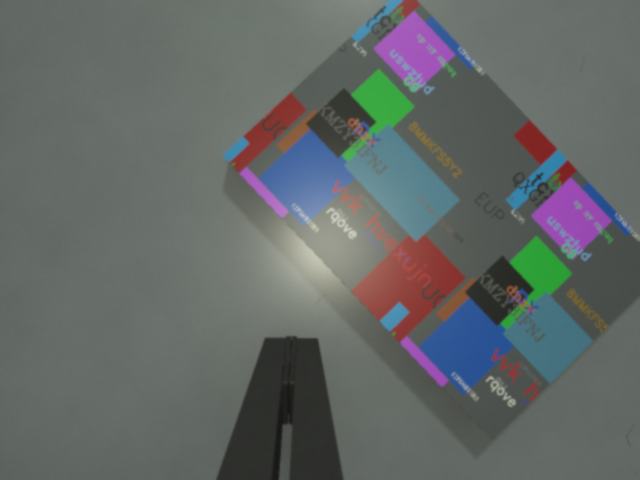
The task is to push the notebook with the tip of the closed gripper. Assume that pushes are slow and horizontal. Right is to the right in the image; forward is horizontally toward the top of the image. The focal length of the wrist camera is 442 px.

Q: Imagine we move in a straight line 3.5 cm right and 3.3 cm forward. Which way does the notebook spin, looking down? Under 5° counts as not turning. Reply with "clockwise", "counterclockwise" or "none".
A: none

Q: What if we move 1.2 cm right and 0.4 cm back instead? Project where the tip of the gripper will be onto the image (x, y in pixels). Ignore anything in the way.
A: (326, 366)
